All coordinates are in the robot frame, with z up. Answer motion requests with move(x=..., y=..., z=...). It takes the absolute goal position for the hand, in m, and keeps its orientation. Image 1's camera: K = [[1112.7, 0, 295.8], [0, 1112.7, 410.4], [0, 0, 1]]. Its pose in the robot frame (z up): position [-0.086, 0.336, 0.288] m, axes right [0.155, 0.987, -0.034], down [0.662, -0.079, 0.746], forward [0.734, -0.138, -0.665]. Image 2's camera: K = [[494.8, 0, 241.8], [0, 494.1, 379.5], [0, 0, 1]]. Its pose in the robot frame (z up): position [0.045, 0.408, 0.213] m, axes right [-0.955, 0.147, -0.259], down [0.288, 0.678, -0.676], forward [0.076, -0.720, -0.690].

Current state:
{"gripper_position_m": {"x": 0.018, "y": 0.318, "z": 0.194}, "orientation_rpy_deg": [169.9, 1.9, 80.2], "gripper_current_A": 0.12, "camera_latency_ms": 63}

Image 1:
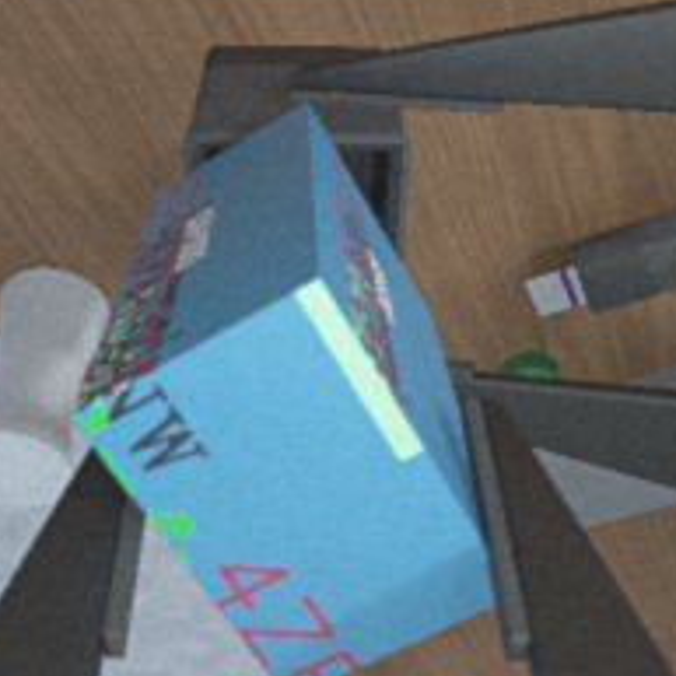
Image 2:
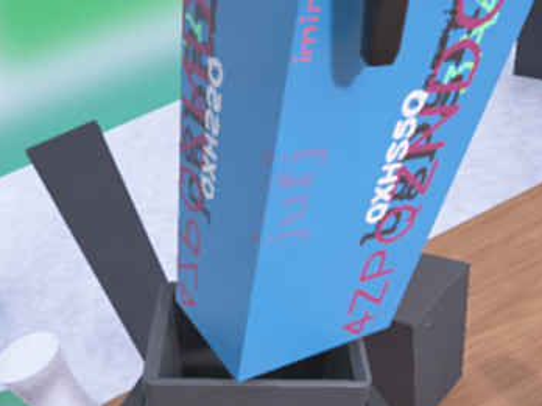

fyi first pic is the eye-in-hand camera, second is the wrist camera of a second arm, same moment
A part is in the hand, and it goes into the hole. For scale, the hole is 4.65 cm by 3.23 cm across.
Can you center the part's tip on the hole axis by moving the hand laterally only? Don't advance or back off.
move(x=0.024, y=0.317, z=0.196)
